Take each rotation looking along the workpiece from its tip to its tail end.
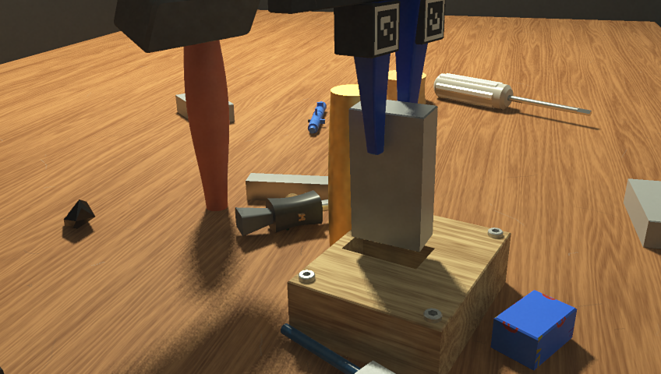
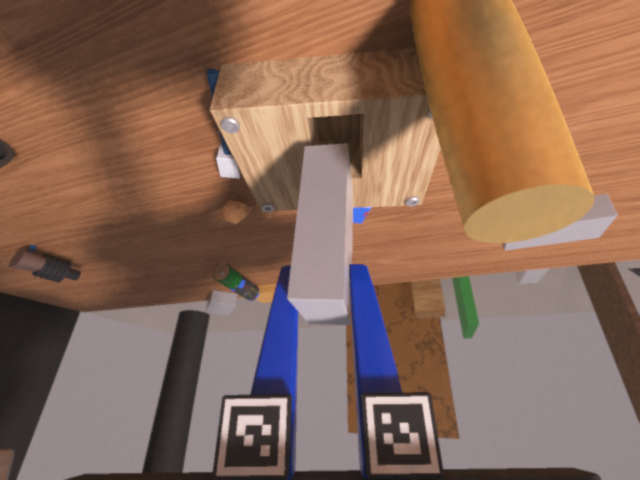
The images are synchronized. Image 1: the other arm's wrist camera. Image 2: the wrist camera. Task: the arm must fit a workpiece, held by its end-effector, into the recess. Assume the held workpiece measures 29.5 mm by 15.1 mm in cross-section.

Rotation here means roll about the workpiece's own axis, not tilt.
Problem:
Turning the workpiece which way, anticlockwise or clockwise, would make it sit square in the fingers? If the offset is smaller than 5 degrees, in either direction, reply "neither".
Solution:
Anticlockwise
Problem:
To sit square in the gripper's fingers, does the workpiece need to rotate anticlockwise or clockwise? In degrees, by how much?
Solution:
Anticlockwise, 8 degrees
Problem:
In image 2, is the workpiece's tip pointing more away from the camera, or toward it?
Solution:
Away
